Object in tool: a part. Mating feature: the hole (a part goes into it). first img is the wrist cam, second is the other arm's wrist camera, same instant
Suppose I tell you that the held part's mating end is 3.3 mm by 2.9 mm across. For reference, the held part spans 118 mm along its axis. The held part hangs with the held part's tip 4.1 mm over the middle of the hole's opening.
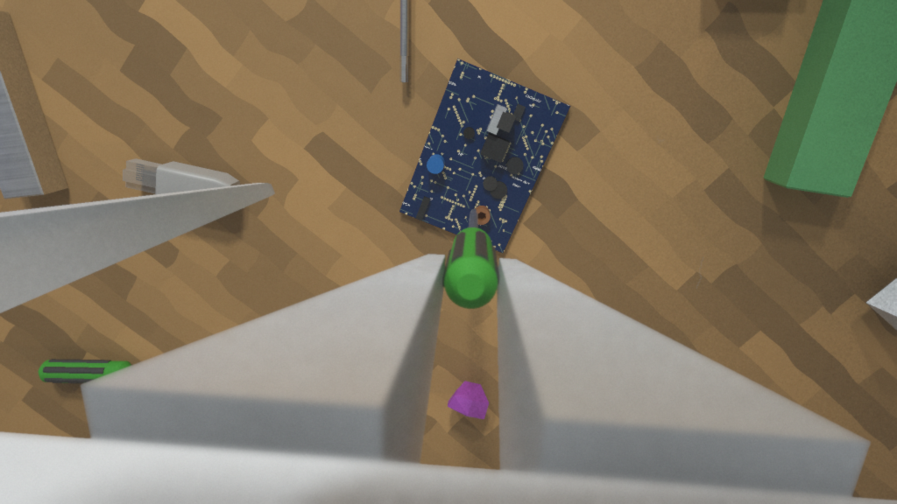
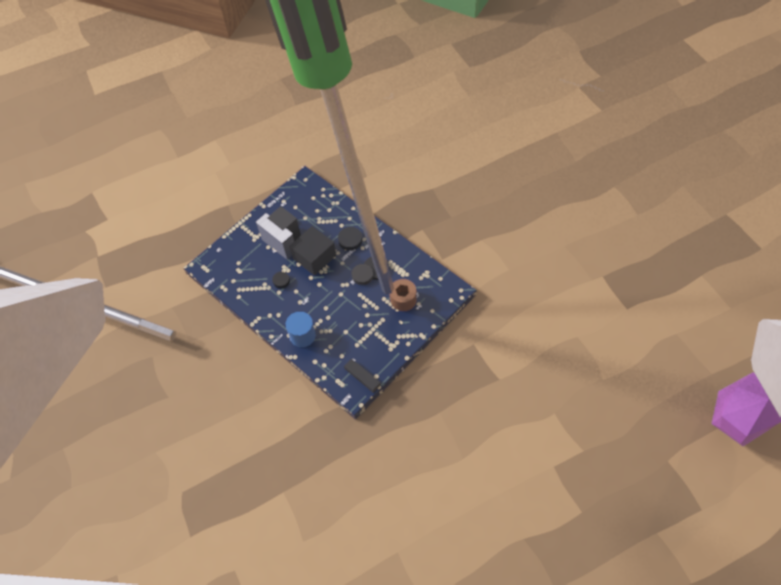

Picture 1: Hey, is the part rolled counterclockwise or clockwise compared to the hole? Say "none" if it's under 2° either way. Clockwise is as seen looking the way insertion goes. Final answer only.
Counterclockwise

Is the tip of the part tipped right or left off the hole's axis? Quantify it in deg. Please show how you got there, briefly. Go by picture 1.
Tip at x=473, y=212
50 mm back along its center line: x=473, y=232
If it were straight, that would be at x=471, y=250
The difference has a component of 1.4 px right
At about 3.08 px/mm, that's 1.4 / 3.08 = 0.5 mm
Its rear end leans asin(0.5 / 50) = 1° that way, so its tip points left
Final answer: Left, 1°

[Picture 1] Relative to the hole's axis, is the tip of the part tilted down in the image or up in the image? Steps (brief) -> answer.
Tip at x=473, y=212
50 mm back along its center line: x=473, y=232
If it were straight, that would be at x=471, y=250
The difference has a component of 17.9 px up in the image
At about 2.93 px/mm, that's 17.9 / 2.93 = 6.1 mm
Its rear end leans asin(6.1 / 50) = 7° that way, so its tip points down in the image
Final answer: Down

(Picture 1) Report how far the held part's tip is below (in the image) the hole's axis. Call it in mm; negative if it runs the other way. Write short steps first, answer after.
Tip at x=473, y=212, hole at x=481, y=216
Gap along the axis ≈ 4.1 mm
Pushed straight in, it lands at x=474, y=210
Its miss has a component of 6.2 px up in the image
Scale that way ≈ 2.3 px/mm
Offset = 6.2 / 2.3 = 2.7 mm
Final answer: -2.7

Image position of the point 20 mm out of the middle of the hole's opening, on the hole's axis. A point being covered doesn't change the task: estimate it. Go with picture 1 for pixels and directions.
x=481, y=229

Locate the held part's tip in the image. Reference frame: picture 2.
x=388, y=289

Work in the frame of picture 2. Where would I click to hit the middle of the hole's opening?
x=402, y=290

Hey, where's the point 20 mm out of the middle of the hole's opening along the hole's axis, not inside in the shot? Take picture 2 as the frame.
x=400, y=250

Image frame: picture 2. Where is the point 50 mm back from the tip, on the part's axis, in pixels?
x=350, y=162

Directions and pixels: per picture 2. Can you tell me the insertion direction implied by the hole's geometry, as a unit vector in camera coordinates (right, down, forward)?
[0.05, 0.50, 0.86]

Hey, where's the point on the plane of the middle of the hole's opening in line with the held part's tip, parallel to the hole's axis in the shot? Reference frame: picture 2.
x=389, y=297
